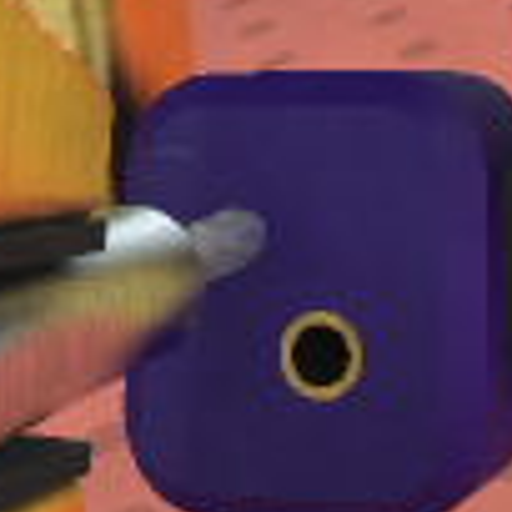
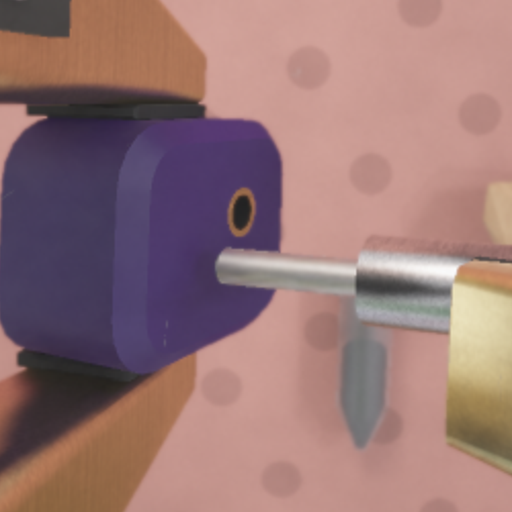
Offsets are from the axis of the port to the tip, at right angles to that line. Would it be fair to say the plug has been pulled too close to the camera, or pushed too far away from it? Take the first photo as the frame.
pushed
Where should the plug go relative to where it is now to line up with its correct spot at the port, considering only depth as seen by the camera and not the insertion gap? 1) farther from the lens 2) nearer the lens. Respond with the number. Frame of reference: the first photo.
2
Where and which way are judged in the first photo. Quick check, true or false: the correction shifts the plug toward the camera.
True
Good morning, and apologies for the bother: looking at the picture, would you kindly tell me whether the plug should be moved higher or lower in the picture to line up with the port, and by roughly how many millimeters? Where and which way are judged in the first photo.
Lower, by 10 mm
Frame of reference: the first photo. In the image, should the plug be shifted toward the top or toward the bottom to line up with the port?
Toward the bottom
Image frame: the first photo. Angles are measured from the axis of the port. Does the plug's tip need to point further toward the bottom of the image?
Yes
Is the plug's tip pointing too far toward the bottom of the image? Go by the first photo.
No
